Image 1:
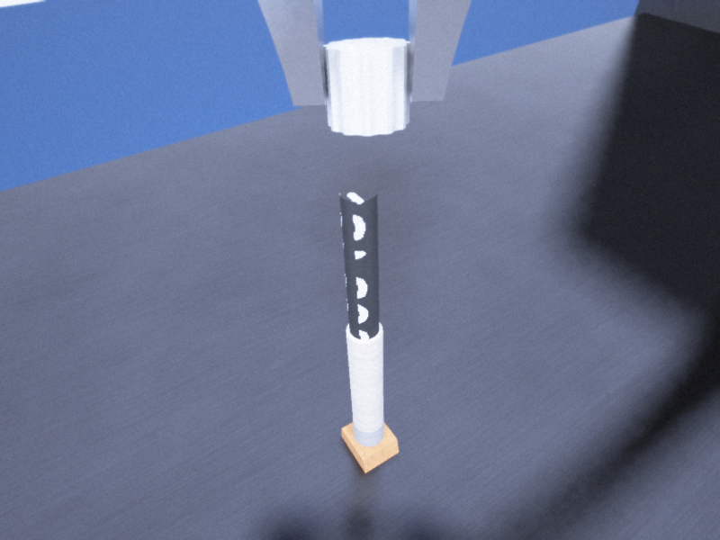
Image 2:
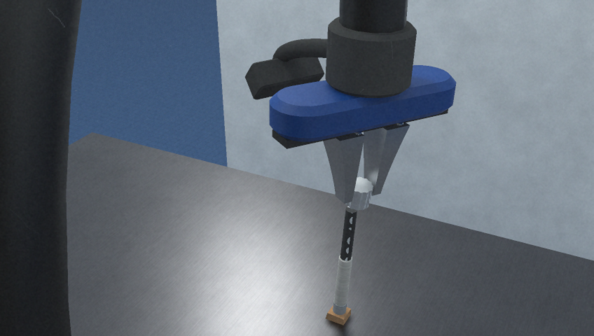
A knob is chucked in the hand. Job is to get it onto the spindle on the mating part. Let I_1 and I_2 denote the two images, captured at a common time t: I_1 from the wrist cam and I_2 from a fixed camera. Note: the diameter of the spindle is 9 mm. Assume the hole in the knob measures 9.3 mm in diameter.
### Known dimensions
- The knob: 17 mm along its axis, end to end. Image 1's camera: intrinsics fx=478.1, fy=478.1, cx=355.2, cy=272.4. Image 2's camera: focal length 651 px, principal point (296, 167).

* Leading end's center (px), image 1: (368, 123)
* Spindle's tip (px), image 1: (358, 191)
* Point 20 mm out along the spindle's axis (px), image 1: (354, 107)
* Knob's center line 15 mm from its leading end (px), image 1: (366, 52)
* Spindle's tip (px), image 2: (351, 209)
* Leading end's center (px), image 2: (356, 202)
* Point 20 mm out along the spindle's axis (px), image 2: (354, 187)
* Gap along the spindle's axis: 12.7 mm
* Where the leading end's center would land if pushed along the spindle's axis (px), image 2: (354, 216)
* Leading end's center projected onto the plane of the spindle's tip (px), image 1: (369, 172)
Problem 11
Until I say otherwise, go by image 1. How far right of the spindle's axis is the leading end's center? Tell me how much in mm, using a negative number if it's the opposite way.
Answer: 2.9
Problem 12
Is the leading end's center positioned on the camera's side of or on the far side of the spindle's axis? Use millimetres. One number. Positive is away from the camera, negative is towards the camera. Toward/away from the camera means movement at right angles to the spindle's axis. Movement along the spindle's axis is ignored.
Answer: 8.6
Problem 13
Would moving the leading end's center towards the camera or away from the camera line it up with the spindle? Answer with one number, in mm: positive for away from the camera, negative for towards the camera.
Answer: -8.6
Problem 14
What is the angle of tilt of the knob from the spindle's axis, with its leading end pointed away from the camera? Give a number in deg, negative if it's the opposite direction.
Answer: -7
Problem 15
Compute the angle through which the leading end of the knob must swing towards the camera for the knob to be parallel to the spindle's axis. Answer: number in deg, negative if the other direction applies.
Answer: -7
